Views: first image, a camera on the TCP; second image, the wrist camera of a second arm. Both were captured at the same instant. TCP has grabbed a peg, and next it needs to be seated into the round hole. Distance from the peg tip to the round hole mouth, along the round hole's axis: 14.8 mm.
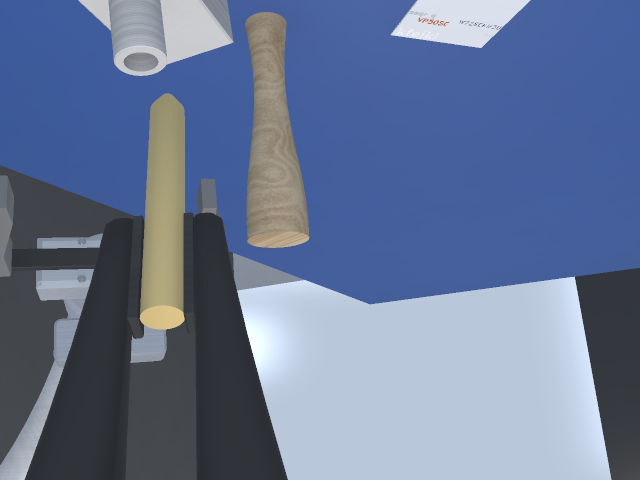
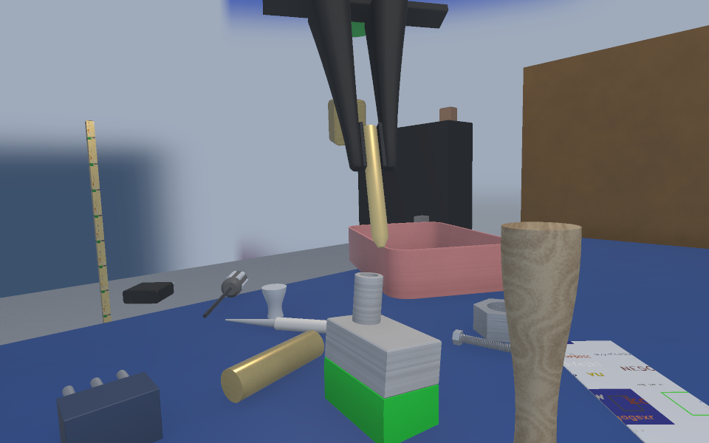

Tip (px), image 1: (167, 98)
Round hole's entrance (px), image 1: (141, 62)
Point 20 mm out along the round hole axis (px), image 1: (147, 122)
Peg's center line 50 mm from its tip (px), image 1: (164, 232)
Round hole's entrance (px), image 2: (369, 274)
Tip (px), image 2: (381, 247)
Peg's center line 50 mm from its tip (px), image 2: (372, 164)
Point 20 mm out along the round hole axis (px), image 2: (371, 237)
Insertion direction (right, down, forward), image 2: [-0.06, 1.00, 0.05]
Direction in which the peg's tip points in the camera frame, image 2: [0.08, 0.95, -0.31]
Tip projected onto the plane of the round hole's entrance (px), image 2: (379, 273)
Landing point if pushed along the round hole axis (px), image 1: (162, 54)

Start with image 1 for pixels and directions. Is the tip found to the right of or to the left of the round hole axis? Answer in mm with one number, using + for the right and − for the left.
6.4

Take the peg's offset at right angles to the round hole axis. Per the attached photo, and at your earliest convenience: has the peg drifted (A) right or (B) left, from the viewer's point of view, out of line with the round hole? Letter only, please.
A

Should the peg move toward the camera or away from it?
away

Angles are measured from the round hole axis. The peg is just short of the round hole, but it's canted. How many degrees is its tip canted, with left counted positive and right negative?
-5°

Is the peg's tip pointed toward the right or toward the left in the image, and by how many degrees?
Toward the right, 5°

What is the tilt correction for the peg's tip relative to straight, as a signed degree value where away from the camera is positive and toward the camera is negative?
-22°

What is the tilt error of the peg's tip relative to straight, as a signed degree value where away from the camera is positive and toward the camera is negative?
+22°

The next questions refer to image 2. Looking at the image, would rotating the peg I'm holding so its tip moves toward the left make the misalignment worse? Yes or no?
No

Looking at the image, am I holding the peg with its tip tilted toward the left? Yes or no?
No
